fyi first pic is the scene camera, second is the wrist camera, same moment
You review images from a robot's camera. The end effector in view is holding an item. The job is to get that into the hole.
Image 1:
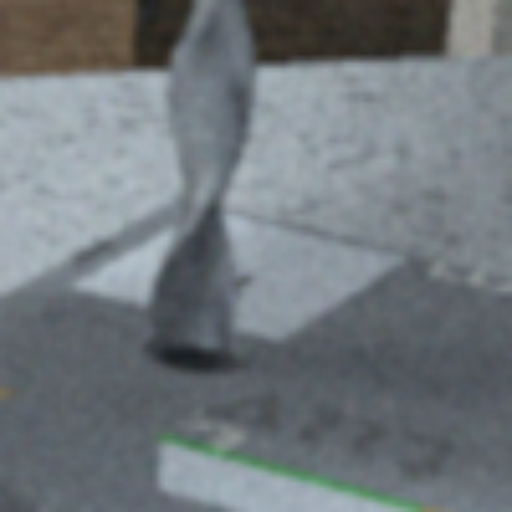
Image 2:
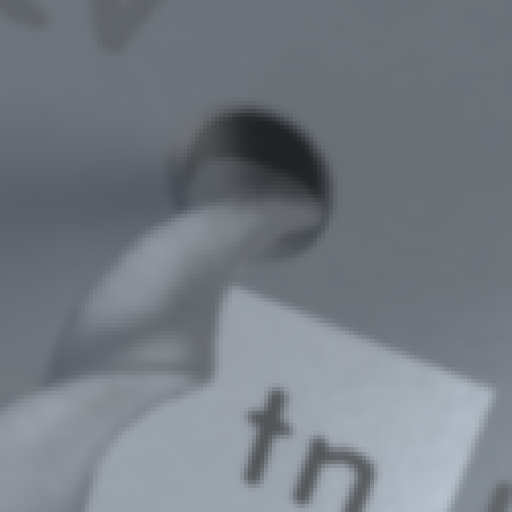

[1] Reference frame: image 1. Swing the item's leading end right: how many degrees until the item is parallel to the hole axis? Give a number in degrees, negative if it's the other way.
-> 0
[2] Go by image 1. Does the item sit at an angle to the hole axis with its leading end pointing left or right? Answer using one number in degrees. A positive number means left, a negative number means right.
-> 0
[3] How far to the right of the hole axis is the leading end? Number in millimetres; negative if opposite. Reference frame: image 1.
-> -1
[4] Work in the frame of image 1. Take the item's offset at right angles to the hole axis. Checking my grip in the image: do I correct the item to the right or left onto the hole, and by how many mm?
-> Right, 1 mm
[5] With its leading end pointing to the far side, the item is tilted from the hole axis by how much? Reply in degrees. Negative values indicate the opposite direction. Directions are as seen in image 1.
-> 0
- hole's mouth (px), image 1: (201, 352)
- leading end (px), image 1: (191, 337)
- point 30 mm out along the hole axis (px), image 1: (225, 52)
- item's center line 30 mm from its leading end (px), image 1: (215, 36)
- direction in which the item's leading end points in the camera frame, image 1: [-0.06, 0.91, 0.42]
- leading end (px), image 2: (258, 194)
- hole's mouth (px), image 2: (249, 184)
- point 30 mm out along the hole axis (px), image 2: (66, 415)
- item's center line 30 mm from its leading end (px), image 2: (75, 431)
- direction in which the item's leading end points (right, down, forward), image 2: [0.50, -0.47, 0.73]
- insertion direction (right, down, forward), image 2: [0.50, -0.47, 0.73]
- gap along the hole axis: 1 mm
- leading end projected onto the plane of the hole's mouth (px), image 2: (265, 185)
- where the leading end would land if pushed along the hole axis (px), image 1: (189, 350)
